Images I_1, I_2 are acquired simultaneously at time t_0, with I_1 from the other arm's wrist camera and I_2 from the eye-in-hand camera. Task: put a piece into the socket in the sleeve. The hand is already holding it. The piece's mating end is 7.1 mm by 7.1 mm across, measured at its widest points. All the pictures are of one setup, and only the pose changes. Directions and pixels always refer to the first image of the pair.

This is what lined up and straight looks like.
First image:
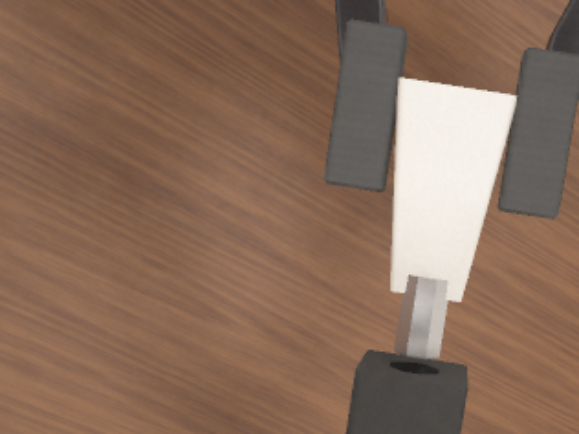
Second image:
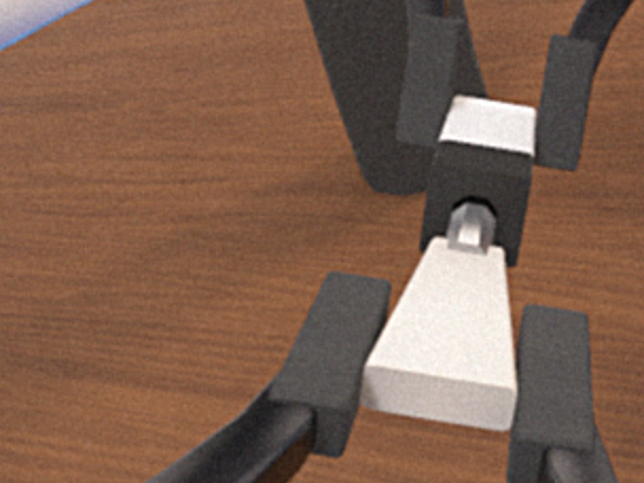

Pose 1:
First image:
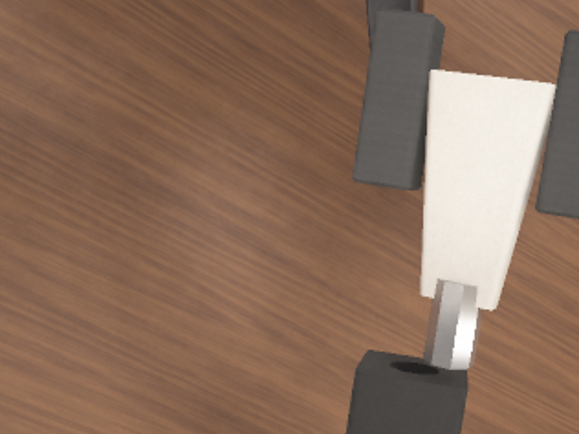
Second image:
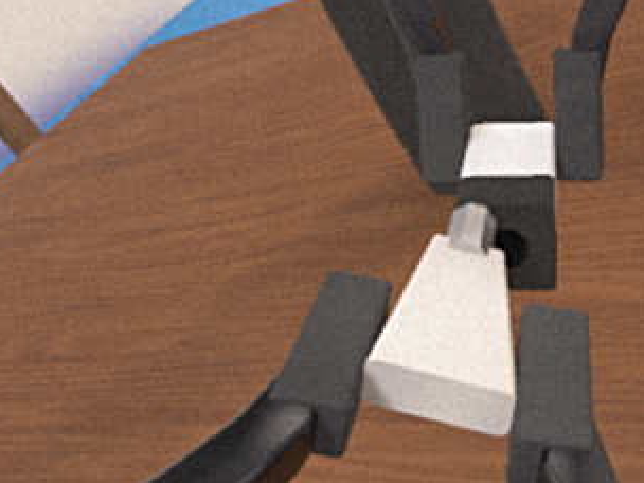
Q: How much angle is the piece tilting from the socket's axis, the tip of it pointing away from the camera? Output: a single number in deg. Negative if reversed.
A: 3
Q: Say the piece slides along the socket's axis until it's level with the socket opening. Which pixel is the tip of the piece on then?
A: x=444, y=383
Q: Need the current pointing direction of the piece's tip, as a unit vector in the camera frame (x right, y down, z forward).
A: [-0.16, 0.98, 0.11]

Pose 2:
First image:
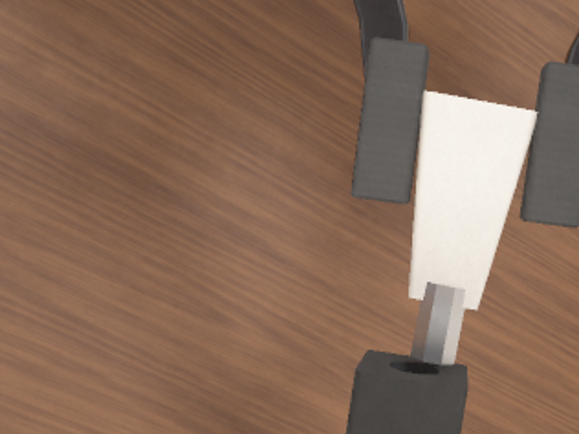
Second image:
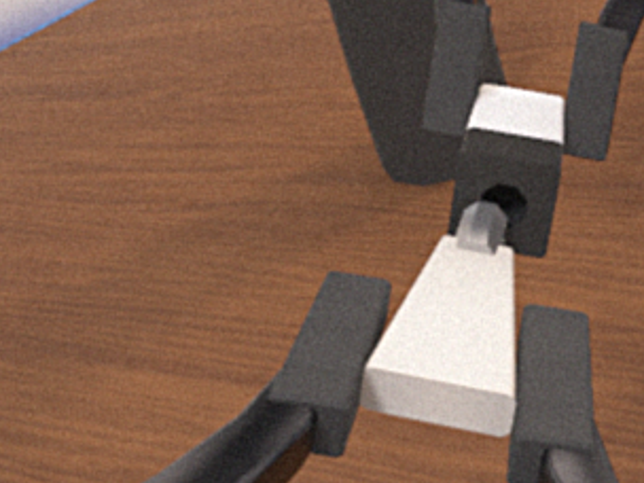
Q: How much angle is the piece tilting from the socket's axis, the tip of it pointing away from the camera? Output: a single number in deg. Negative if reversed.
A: -1
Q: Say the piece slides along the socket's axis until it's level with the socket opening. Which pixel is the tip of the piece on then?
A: x=431, y=366
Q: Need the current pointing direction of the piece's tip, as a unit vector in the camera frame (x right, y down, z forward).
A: [-0.18, 0.98, 0.04]

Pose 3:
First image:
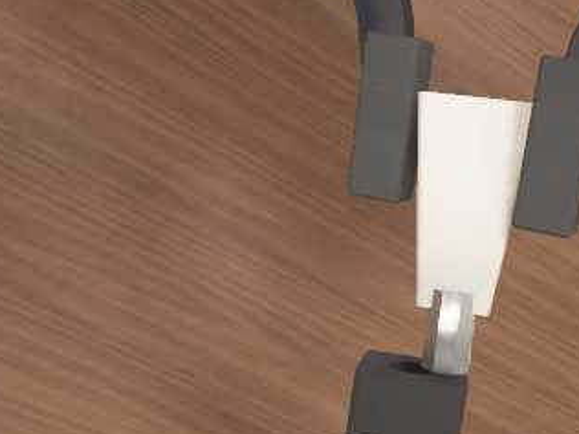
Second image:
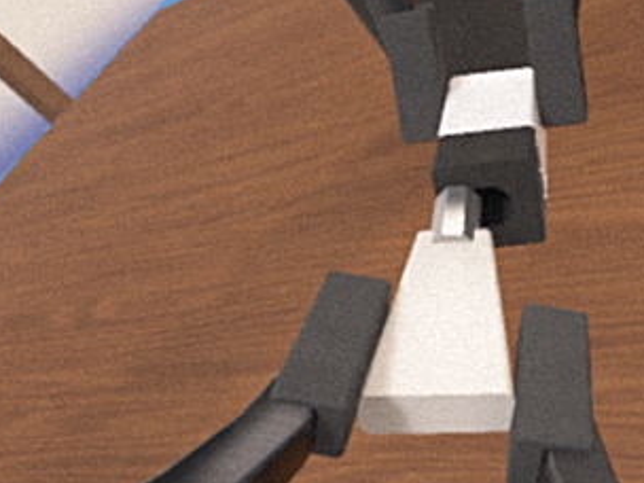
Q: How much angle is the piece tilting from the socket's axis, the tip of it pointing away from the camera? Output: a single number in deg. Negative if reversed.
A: 0
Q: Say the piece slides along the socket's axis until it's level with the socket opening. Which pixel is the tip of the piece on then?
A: x=444, y=375
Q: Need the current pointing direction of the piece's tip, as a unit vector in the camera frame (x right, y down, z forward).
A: [-0.13, 0.99, 0.06]

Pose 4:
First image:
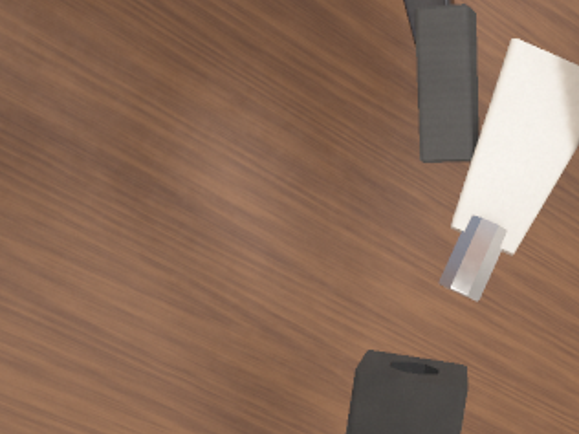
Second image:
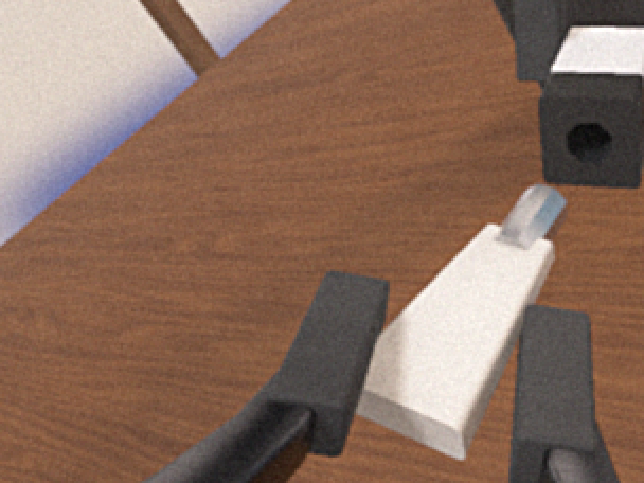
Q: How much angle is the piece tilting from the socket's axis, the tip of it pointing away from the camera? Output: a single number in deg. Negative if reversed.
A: -8
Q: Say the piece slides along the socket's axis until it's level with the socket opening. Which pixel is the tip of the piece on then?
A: x=446, y=367
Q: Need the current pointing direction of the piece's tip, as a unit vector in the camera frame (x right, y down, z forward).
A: [-0.41, 0.91, -0.08]

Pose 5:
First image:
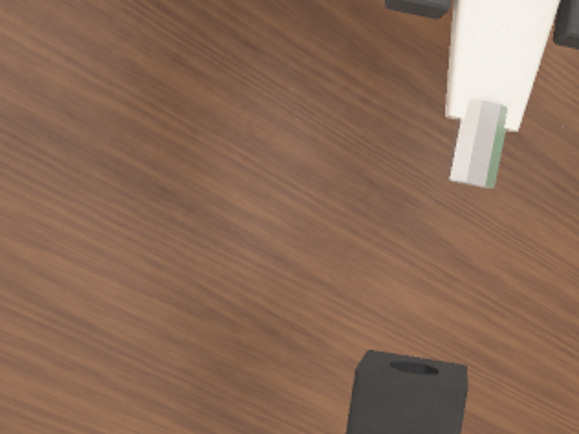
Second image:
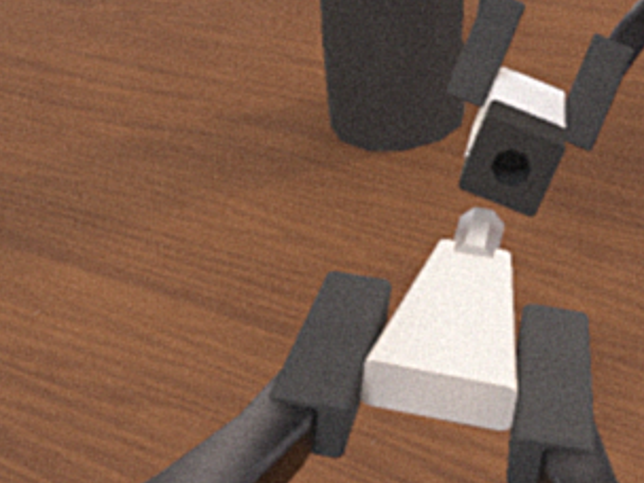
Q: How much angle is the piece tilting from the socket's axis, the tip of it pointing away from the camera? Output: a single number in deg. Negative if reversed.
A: 0
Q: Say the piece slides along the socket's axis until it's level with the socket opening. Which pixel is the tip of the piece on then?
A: x=439, y=374
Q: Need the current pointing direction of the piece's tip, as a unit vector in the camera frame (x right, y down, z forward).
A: [-0.19, 0.98, 0.07]
